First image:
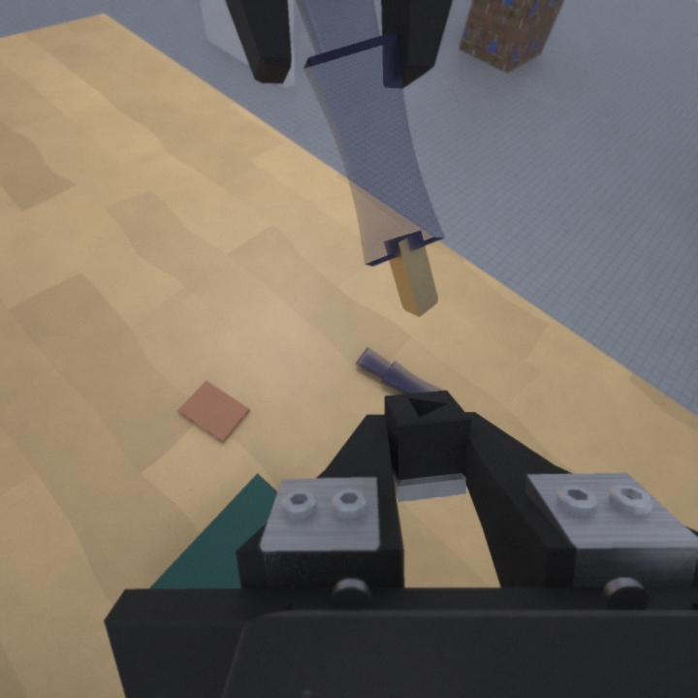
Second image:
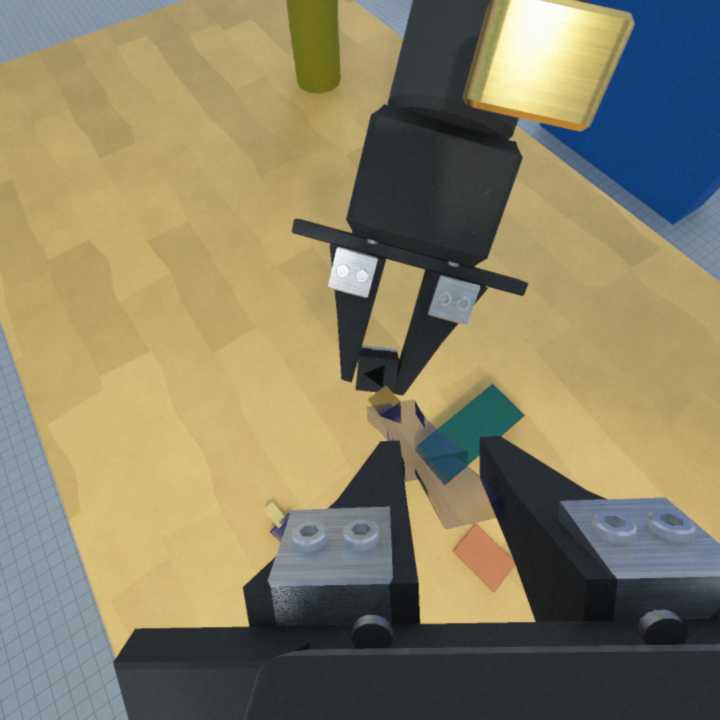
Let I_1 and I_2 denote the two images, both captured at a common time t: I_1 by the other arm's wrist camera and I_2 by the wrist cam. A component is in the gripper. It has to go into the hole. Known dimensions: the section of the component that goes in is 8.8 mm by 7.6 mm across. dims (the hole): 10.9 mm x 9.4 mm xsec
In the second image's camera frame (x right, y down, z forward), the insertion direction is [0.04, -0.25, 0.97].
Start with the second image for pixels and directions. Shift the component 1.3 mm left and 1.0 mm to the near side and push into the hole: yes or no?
No. Swing the component's rear end 16° left, pivoting on its tip. Turn it 10° clockwise, as seen from its rear end. Then make that move, and slide it straight in.
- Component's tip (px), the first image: (420, 310)
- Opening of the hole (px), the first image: (425, 405)
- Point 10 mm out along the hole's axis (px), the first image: (425, 369)
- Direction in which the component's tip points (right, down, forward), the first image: [0.31, 0.88, 0.36]
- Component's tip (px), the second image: (379, 396)
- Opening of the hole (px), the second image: (376, 375)
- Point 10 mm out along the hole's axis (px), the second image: (376, 382)
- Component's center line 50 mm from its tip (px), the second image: (431, 459)
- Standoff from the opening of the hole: 25.0 mm
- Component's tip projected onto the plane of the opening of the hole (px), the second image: (379, 377)
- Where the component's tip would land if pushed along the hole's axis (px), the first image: (418, 404)
